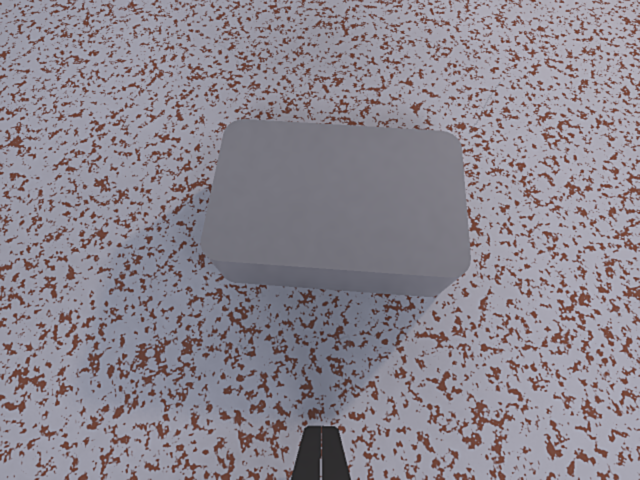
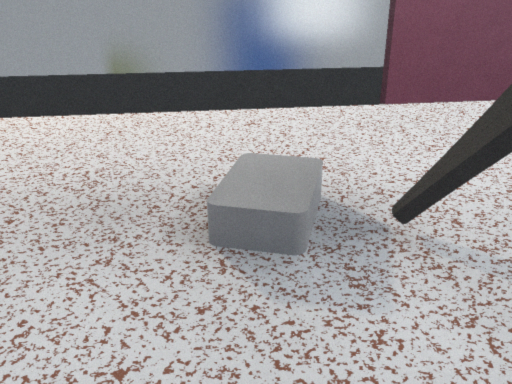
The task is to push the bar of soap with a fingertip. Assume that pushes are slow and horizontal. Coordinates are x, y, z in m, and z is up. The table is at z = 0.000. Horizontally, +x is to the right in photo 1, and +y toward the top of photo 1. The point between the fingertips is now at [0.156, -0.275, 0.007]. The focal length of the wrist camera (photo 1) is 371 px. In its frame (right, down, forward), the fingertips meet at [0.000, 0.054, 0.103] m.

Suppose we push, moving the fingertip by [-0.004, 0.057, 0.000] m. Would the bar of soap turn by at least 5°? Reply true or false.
true

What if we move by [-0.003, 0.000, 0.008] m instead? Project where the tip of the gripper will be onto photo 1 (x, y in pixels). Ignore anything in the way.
[309, 439]
